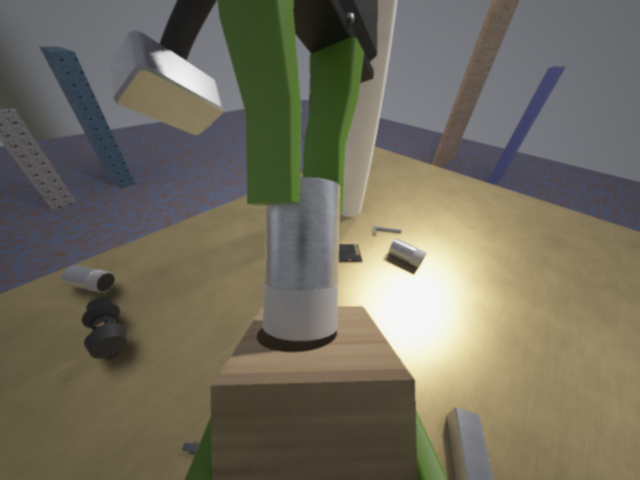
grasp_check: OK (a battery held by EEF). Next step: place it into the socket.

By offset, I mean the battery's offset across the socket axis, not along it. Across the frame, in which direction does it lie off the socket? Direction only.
right
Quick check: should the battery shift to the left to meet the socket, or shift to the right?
It should shift to the left.
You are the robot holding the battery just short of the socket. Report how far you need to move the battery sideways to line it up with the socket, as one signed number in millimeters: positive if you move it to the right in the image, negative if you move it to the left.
-1.1 mm
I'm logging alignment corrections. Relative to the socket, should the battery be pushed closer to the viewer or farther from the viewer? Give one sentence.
It should be pushed closer to the viewer.
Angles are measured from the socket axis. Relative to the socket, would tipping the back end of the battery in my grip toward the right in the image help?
No
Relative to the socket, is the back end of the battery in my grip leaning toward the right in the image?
Yes
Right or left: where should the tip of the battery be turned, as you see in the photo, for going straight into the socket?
right
